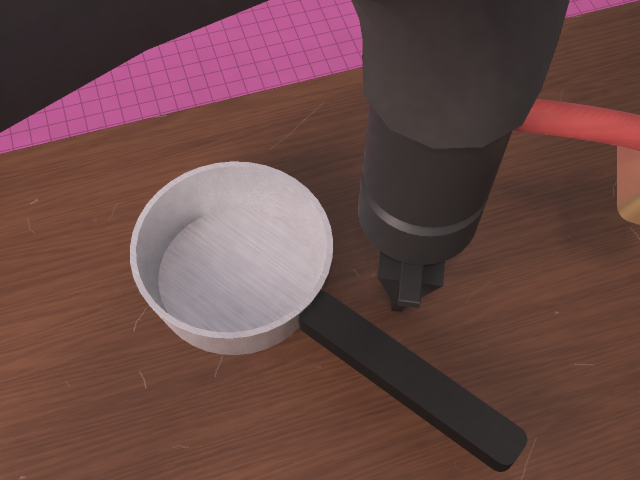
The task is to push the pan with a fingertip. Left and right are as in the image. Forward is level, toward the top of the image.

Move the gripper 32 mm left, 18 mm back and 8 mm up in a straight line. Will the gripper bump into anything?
Yes
